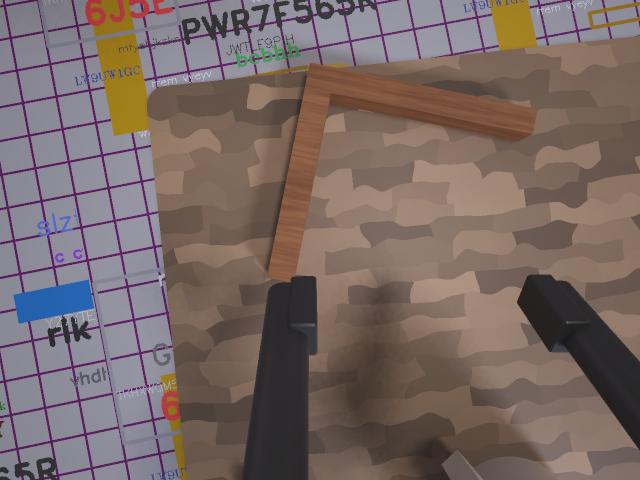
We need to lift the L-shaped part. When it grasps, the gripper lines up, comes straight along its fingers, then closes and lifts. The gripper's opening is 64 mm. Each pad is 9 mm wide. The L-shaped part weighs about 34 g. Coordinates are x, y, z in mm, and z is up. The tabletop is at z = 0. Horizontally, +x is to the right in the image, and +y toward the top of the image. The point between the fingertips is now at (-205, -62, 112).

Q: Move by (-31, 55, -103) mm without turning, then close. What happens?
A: It's held firmly, and lifts cleanly.

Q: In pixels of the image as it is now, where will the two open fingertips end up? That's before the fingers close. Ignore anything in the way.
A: (260, 176) and (369, 176)
